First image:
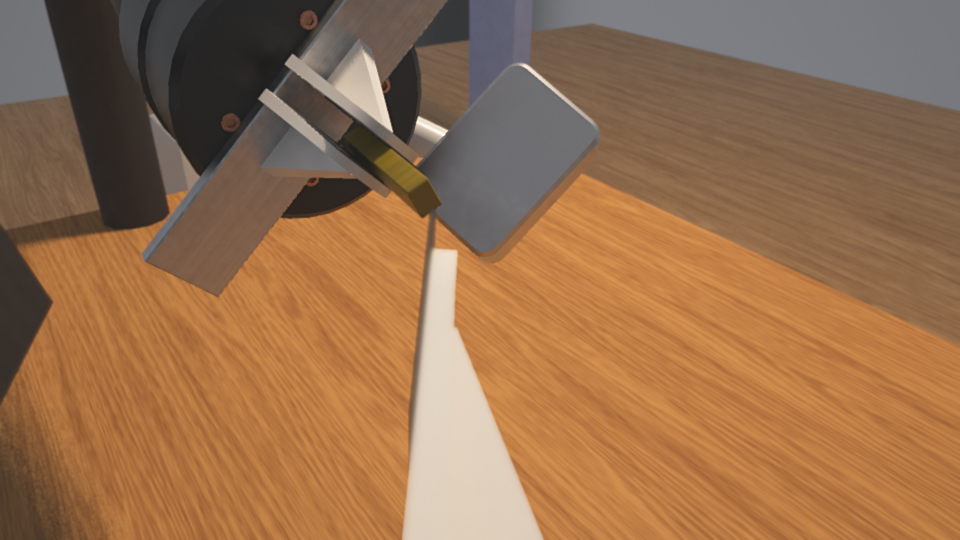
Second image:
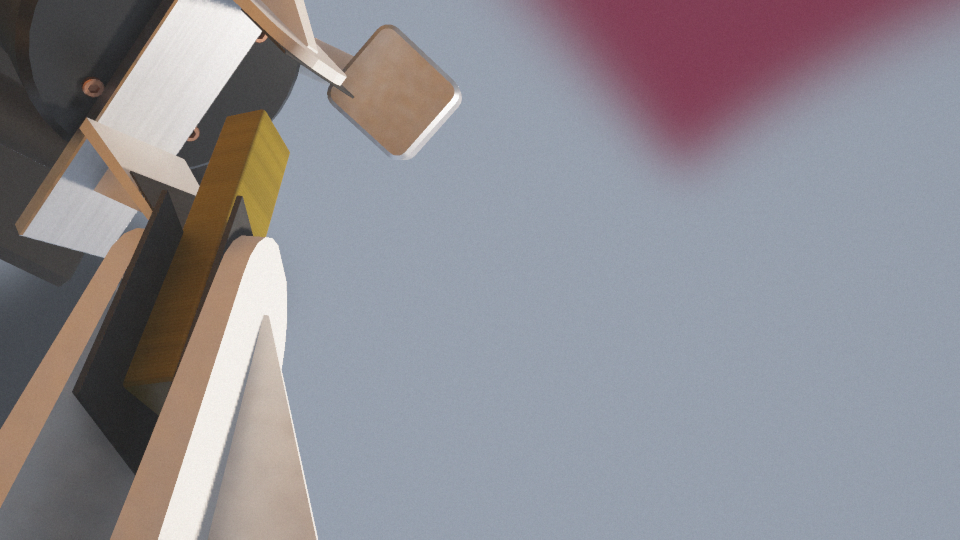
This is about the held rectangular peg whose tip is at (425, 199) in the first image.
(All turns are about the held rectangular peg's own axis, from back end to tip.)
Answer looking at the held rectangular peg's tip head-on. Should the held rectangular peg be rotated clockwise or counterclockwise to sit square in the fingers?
counterclockwise
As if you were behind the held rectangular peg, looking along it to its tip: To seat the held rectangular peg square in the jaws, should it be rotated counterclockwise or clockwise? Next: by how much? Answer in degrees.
18 degrees clockwise
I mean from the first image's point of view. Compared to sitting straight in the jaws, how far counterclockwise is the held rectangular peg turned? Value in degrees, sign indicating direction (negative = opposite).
-18
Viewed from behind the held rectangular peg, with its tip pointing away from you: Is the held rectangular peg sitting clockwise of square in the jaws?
no
